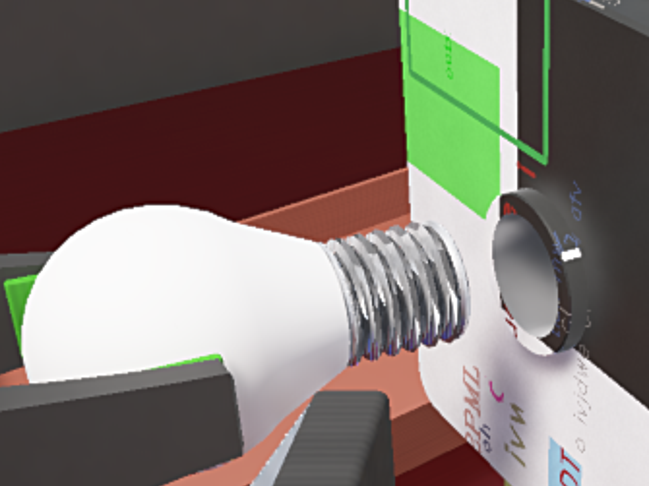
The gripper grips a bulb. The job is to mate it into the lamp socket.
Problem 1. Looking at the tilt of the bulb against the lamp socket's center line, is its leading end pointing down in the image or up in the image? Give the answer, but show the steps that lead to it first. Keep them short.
Leading end at x=445, y=279
50 mm back along its center line: x=203, y=334
If it were straight, that would be at x=209, y=345
The difference has a component of 12.9 px up in the image
At about 5.37 px/mm, that's 12.9 / 5.37 = 2.4 mm
Its rear end leans asin(2.4 / 50) = 3° that way, so its leading end points down in the image
Answer: down
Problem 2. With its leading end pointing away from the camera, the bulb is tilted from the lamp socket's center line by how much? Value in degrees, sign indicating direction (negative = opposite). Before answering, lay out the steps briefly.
Leading end at x=445, y=279
50 mm back along its center line: x=203, y=334
If it were straight, that would be at x=209, y=345
The difference has a component of 2.2 px away from the camera
At about 1.26 px/mm, that's 2.2 / 1.26 = 1.7 mm
Its rear end leans asin(1.7 / 50) = 2° that way, so its leading end points toward the camera
Answer: -2
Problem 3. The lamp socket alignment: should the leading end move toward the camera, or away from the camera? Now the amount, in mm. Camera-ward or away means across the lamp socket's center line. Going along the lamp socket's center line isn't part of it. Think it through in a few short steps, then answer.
Leading end at x=445, y=279, lamp socket at x=524, y=276
Gap along the axis ≈ 16.5 mm
Pushed straight in, it lands at x=514, y=260
Its miss has a component of 5.2 px away from the camera
Scale that way ≈ 2.16 px/mm
Offset = 5.2 / 2.16 = 2.4 mm
Answer: toward, 2.4 mm
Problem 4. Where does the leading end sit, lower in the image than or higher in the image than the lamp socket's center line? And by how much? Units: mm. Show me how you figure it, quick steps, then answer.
Leading end at x=445, y=279, lamp socket at x=524, y=276
Gap along the axis ≈ 16.5 mm
Pushed straight in, it lands at x=514, y=260
Its miss has a component of 17.6 px up in the image
Scale that way ≈ 4.78 px/mm
Offset = 17.6 / 4.78 = 3.7 mm
Answer: higher, 3.7 mm
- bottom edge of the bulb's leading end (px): x=459, y=335
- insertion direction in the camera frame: [0.83, -0.29, 0.47]
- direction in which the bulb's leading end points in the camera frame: [0.86, -0.25, 0.44]
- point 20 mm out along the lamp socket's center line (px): x=439, y=300
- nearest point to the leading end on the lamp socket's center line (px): x=455, y=295
